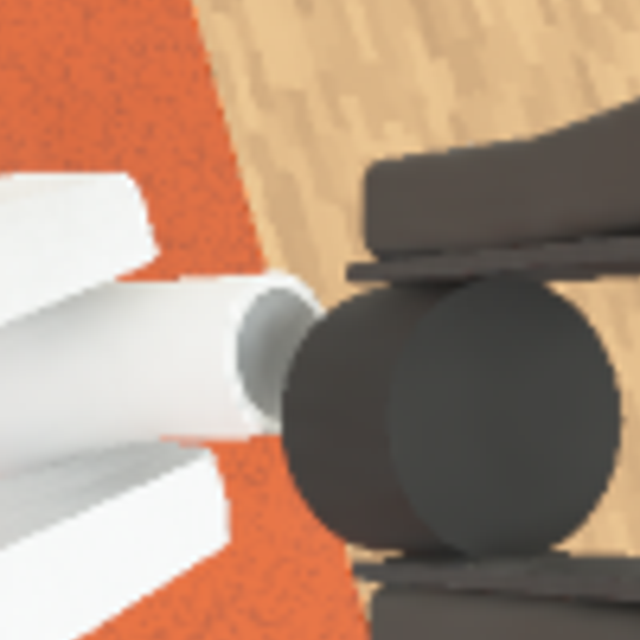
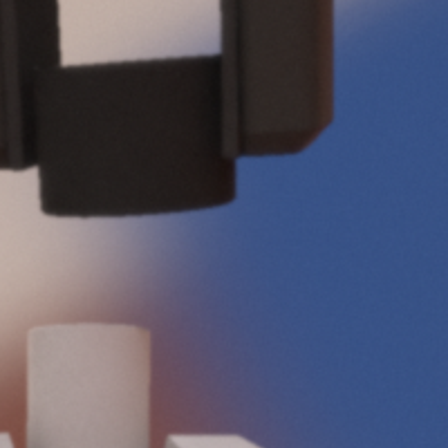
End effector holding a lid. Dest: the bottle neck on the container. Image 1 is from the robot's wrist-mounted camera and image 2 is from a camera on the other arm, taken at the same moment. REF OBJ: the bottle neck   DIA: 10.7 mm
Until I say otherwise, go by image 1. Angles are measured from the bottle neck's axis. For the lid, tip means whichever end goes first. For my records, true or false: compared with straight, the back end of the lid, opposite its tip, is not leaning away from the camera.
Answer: True
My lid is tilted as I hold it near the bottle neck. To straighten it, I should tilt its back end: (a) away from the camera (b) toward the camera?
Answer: a
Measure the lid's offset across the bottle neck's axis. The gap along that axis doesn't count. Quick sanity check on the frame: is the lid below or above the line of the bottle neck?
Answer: Below
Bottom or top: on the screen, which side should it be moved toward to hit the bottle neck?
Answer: top
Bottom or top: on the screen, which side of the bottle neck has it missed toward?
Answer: bottom
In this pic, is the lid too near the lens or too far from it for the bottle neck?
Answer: Too near
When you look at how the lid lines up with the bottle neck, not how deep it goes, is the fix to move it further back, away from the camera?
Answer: Yes
